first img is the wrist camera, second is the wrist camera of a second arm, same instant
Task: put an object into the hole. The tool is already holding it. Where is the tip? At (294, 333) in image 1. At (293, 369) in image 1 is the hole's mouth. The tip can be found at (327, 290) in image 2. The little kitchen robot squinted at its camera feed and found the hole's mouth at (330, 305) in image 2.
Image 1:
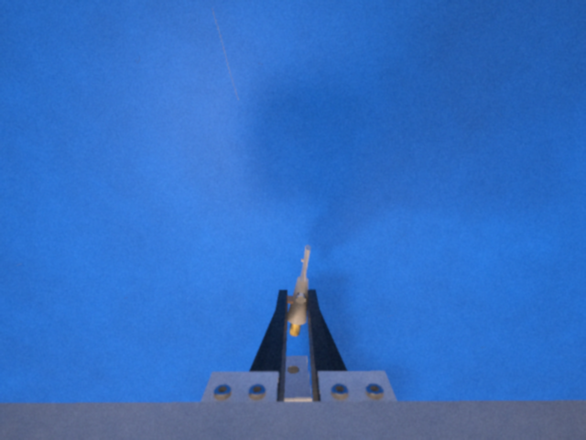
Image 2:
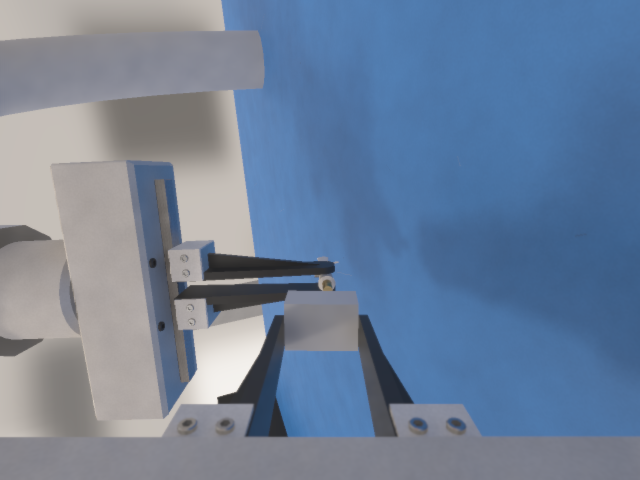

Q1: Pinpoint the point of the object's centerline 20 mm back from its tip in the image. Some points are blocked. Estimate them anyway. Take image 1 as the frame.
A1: (300, 294)
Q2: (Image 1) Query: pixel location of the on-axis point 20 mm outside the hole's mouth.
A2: (292, 331)
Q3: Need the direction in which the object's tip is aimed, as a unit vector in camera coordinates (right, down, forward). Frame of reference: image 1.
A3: [-0.14, 0.96, 0.25]
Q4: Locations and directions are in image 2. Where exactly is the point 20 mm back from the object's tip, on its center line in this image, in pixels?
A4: (325, 273)
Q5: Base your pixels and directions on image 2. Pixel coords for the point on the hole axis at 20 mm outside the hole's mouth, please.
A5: (329, 291)
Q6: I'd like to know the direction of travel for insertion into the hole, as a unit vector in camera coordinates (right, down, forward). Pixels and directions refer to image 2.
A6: [-0.02, 0.19, -0.98]
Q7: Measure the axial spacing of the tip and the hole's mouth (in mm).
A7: 20 mm
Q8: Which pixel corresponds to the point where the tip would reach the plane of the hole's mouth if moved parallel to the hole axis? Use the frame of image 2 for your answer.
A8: (327, 304)
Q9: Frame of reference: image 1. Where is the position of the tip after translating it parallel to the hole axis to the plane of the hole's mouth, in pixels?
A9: (294, 370)
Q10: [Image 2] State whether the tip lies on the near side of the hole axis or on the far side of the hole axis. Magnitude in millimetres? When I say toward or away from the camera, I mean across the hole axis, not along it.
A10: near side, 1 mm
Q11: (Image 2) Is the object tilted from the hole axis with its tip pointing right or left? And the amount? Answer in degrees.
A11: right, 4 deg
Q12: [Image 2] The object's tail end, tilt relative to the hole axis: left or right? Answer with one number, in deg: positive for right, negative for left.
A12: -4
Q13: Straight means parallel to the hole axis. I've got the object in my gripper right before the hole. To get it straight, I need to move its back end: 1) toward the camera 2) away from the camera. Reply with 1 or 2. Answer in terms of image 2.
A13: 2
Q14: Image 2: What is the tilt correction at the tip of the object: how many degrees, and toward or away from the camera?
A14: 9° toward the camera
